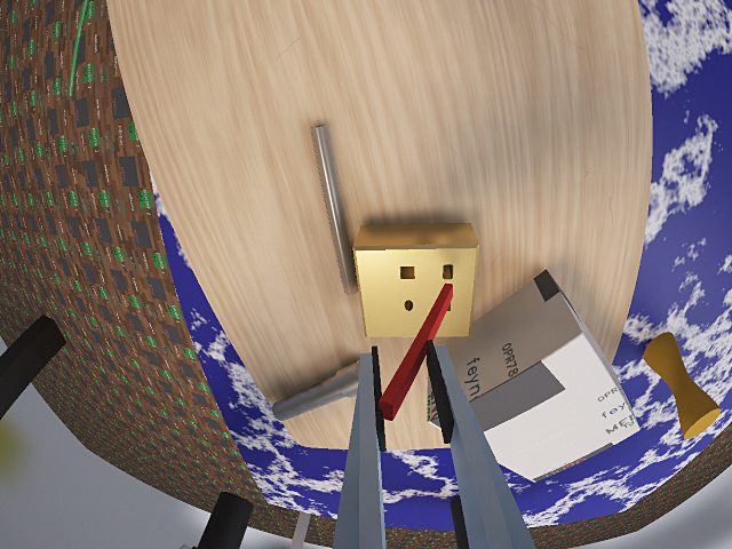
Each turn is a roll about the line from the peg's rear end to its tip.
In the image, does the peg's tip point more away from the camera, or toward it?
away
